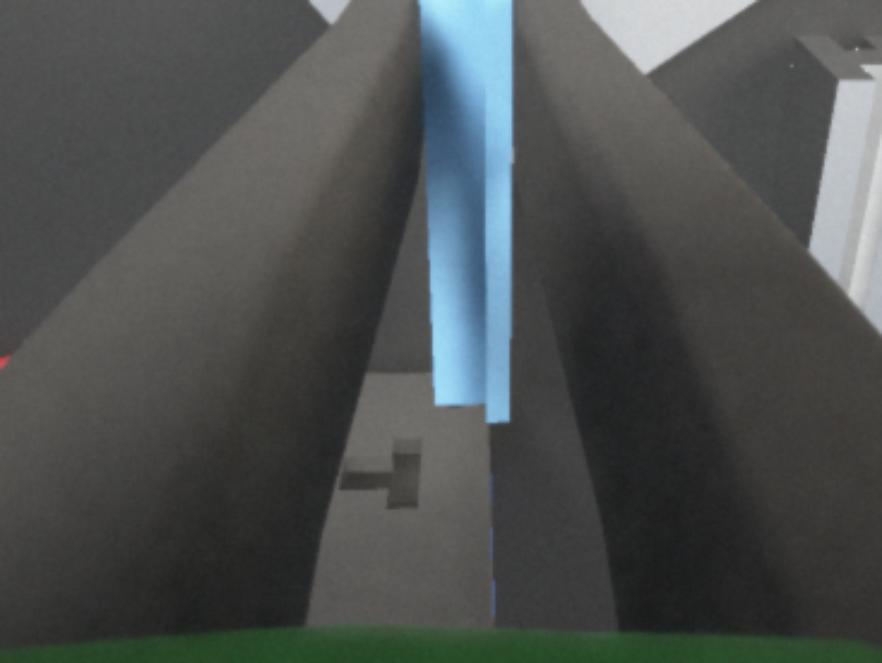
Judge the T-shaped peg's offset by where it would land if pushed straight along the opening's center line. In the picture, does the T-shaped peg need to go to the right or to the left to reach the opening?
It needs to go to the left.

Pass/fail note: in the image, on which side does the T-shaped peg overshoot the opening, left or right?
Right

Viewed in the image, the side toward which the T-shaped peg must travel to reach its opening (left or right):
Left

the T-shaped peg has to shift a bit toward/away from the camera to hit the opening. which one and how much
away, 2 mm

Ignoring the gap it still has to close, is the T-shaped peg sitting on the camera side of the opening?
Yes

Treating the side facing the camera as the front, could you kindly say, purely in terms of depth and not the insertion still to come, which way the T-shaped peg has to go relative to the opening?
Toward the back
